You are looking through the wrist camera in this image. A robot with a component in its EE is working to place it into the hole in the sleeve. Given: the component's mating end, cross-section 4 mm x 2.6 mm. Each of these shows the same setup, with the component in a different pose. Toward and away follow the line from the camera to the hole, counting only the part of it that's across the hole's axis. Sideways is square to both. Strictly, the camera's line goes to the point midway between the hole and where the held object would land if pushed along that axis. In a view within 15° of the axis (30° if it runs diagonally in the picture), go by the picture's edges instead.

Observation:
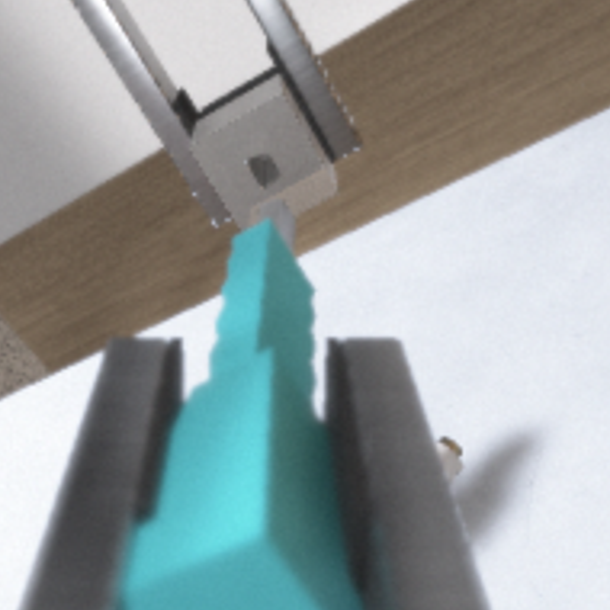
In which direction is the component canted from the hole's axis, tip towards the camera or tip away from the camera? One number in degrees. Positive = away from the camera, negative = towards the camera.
-1

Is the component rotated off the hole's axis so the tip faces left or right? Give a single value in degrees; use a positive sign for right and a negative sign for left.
+2

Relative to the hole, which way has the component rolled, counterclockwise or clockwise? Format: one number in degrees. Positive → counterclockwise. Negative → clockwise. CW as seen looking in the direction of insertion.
+1
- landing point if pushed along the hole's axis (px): (277, 148)

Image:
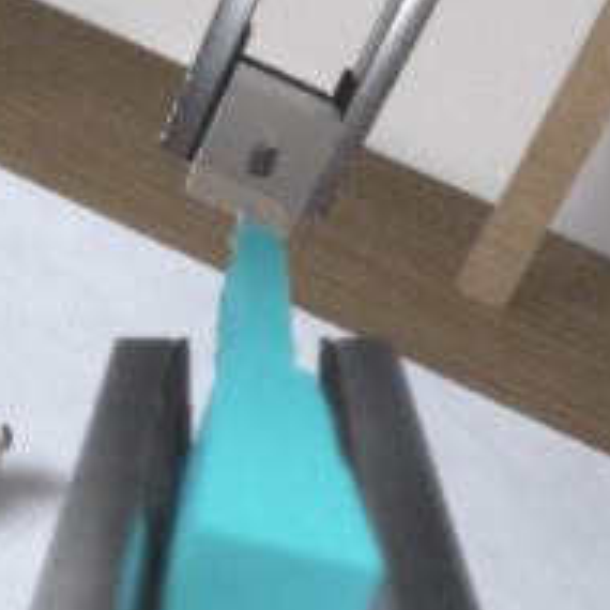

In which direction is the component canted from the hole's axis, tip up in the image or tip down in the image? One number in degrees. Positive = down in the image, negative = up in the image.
-1

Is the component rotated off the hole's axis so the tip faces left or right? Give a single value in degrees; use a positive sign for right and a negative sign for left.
0

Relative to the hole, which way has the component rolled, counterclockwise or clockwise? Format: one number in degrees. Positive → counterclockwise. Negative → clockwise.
+8
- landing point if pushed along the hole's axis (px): (249, 177)

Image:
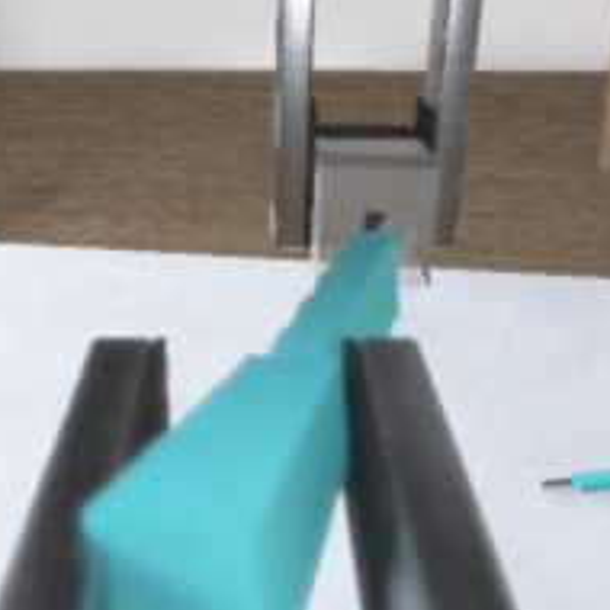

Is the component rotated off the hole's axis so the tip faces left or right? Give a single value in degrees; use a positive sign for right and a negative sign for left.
+17

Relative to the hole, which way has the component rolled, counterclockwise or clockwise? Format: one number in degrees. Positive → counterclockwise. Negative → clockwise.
+8
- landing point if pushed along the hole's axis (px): (381, 180)

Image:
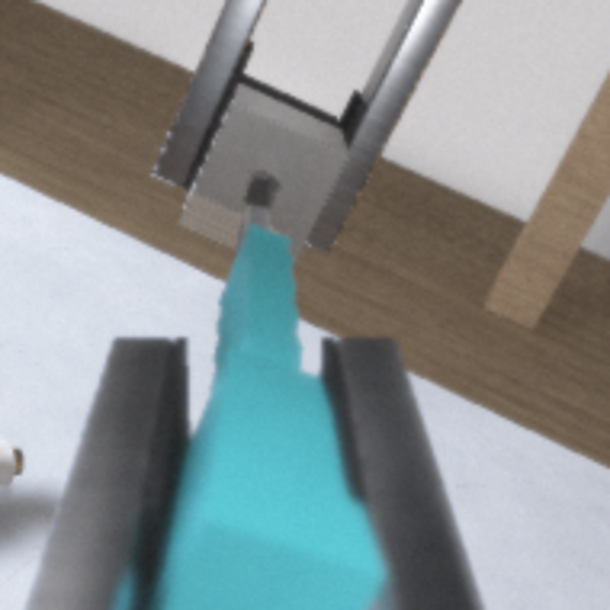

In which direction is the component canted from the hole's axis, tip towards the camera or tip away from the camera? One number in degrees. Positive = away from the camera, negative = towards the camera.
-2

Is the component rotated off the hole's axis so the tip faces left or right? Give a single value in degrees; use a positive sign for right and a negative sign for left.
-2

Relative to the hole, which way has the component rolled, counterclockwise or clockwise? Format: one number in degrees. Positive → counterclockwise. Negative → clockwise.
+3
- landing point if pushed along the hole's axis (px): (256, 201)

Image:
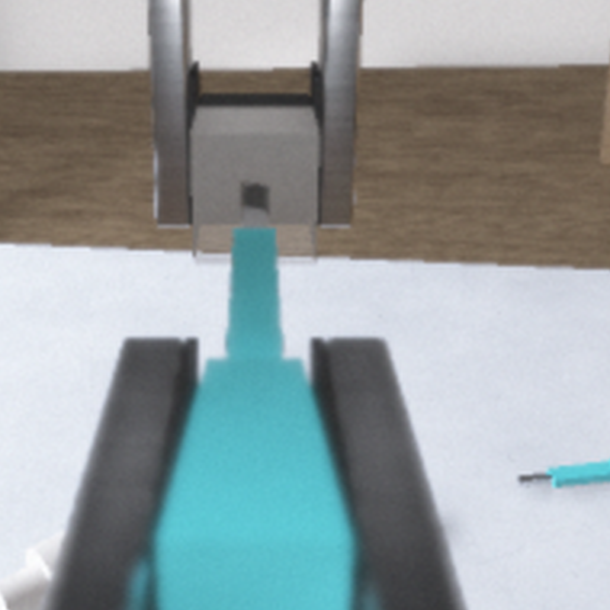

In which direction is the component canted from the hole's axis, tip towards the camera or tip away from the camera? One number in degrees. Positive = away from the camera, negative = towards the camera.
0

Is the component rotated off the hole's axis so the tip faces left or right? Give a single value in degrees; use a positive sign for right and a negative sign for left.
0

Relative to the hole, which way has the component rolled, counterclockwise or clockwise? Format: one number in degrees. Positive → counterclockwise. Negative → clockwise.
0
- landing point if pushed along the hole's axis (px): (254, 201)

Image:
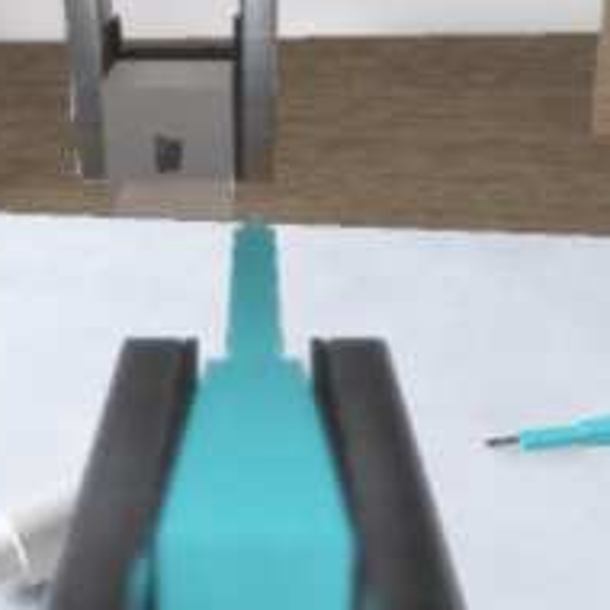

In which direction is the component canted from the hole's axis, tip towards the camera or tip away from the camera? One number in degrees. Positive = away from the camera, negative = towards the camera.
+2

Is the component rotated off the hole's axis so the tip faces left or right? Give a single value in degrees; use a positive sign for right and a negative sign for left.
+1

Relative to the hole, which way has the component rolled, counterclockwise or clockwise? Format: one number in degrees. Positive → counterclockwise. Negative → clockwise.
0
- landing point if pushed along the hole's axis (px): (254, 196)

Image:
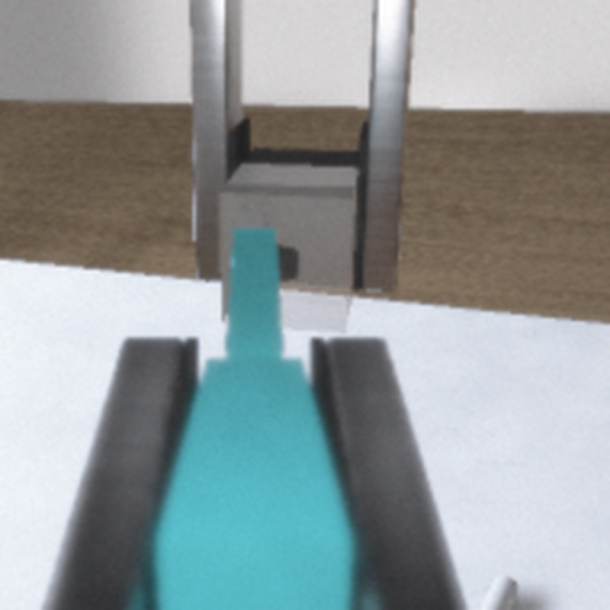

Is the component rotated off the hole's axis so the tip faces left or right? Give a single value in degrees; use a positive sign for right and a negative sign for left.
-9

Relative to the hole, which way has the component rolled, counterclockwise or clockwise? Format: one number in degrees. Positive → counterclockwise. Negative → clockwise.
0
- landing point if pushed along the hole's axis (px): (258, 215)

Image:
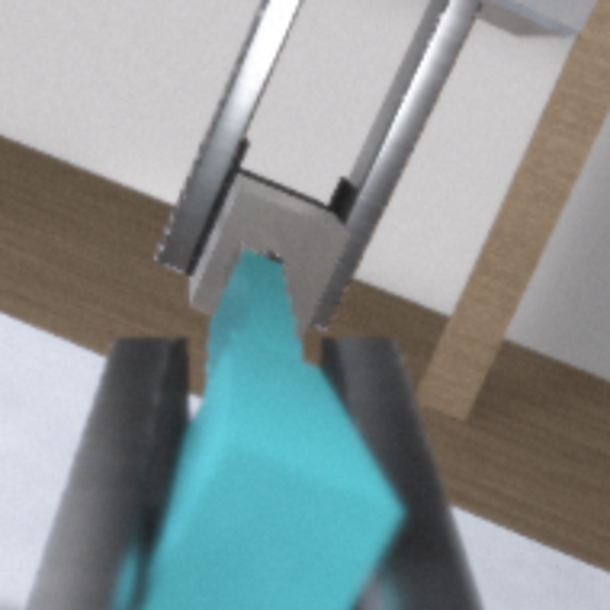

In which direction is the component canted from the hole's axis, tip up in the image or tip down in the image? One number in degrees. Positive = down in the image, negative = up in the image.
-1

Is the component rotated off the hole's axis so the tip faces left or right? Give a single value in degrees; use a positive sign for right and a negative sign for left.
+2

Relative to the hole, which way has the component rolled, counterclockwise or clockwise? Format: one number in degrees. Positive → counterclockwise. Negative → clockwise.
-1
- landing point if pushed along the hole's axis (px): (238, 243)
